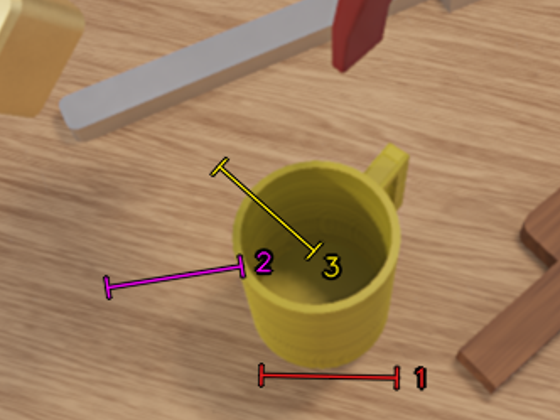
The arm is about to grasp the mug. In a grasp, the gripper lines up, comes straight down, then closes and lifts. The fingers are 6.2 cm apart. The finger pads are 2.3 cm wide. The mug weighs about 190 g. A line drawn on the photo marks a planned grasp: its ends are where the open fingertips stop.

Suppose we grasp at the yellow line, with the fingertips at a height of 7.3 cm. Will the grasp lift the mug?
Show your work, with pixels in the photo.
Open fingertips: (219, 166) and (314, 250)
Way in: clear.
The fingers overlap it by 1.2 cm from their tips.
Width at the pads: 0.6 cm
Once gripped, the pads press on it about 10° from head-on.
Weight: about 190 g
Center of mass: (326, 266), 3.4 cm horizontally from the middle of where it's gripped
The pads can hold that.
Answer: Yes
